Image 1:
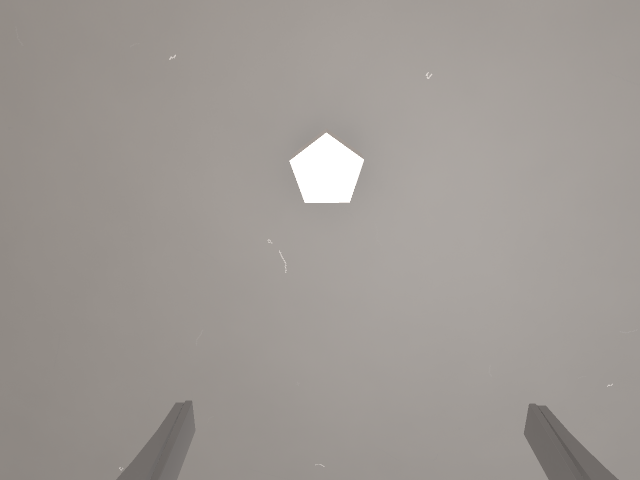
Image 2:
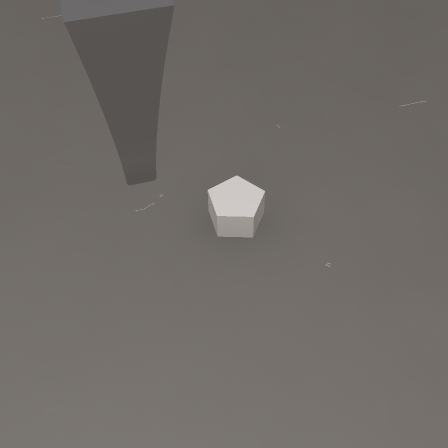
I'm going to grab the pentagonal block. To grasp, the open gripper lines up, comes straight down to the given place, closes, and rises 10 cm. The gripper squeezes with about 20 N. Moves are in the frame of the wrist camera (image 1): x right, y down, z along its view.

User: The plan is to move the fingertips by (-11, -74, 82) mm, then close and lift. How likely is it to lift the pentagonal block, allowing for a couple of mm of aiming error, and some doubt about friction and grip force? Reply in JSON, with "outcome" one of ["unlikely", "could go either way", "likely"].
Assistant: {"outcome": "could go either way"}
